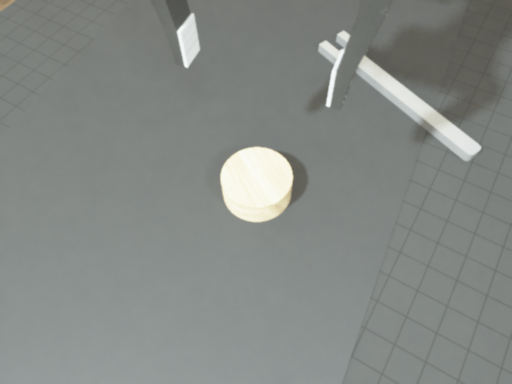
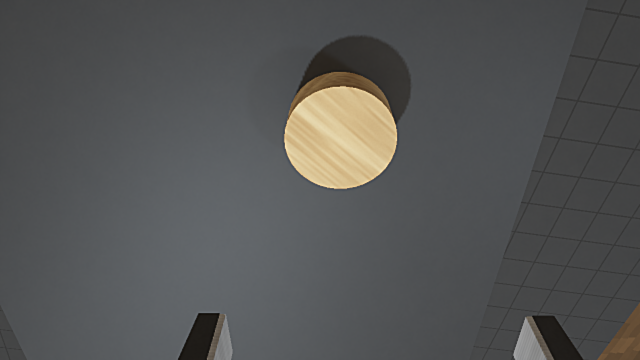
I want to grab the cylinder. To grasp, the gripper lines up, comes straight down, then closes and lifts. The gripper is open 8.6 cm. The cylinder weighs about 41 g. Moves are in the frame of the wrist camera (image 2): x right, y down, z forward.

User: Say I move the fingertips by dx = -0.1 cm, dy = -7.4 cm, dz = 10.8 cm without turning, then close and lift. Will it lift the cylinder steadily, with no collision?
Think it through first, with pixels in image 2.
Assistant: Open fingertips: (269, 128) and (426, 128)
Their height above the table: 1.4 cm
Way in: clear.
The fingers overlap it by 1.1 cm from their tips.
Width at the pads: 5.9 cm
Once gripped, the pads press on it head-on.
Weight: about 41 g
Center of mass: (340, 131), 0.2 cm horizontally from the middle of where it's gripped
The pads can hold that.
Answer: Yes.
